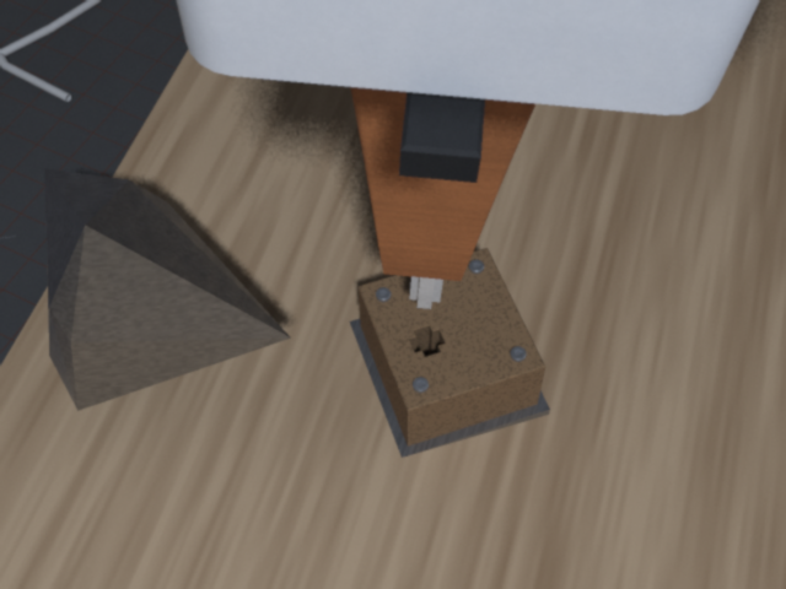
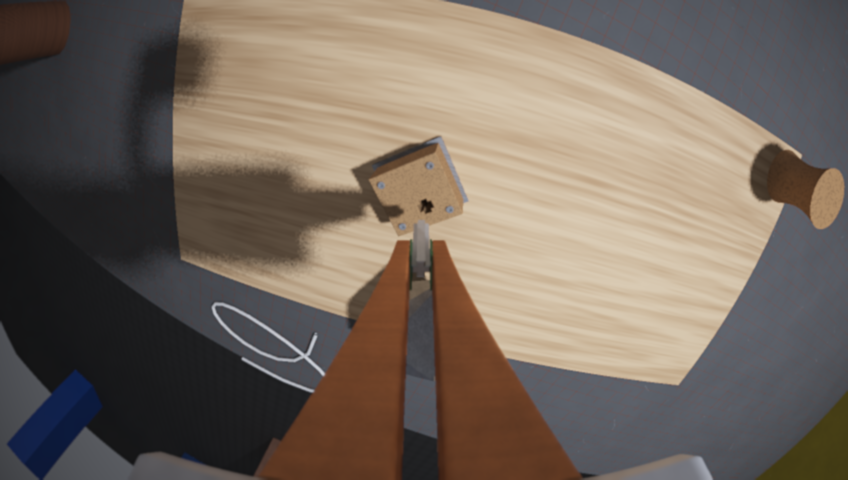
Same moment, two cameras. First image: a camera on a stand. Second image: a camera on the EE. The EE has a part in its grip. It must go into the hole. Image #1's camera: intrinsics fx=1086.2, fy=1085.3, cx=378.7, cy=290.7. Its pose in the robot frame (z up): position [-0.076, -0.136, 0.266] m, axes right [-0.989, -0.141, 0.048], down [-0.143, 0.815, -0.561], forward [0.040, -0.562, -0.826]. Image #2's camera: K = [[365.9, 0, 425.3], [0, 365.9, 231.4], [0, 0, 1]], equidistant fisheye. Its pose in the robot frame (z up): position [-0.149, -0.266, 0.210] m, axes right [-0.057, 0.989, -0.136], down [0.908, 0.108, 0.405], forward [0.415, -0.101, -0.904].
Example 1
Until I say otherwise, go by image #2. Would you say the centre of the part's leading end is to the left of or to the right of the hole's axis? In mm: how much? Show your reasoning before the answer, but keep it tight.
Tip at (421, 226), hole at (425, 206)
Gap along the axis ≈ 22.5 mm
Pushed straight in, it lands at (426, 207)
Its miss has a component of 1.0 px right
Scale that way ≈ 1.81 px/mm
Offset = 1.0 / 1.81 = 0.6 mm
So: right, 0.6 mm
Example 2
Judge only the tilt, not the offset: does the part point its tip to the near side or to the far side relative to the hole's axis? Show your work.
If it were straight, the part would be seen about 28° from end-on
It's seen about 25° from end-on
Its back end leans 28 - 25 = 3° to the near side, so its tip points to the far side
So: far side
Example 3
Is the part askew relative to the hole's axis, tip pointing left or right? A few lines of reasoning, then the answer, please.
Tip at (421, 226)
30 mm back along its center line: (421, 255)
If it were straight, that would be at (412, 258)
The difference has a component of 7.2 px right
At about 2.35 px/mm, that's 7.2 / 2.35 = 3.1 mm
Its back end leans asin(3.1 / 30) = 6° that way, so its tip points left
So: left
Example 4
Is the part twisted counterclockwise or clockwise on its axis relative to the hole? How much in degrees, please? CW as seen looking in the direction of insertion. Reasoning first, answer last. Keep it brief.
Across its tip, its midline runs from (414, 226) to (427, 226)
Matched to the hole, that would run from (415, 228) to (427, 223)
So it's rolled about 25° clockwise
So: clockwise, 25 degrees
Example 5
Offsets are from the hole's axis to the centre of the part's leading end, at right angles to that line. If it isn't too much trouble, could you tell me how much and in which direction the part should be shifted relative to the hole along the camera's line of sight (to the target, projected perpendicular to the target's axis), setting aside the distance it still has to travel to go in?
0.7 mm toward the camera
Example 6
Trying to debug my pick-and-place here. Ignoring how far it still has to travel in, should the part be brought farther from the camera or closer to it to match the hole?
Closer
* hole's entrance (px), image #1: (427, 340)
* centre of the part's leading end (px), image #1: (425, 295)
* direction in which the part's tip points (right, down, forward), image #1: [-0.01, 0.44, 0.90]
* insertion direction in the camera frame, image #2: [0.11, -0.47, 0.88]
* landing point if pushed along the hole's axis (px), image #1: (423, 341)
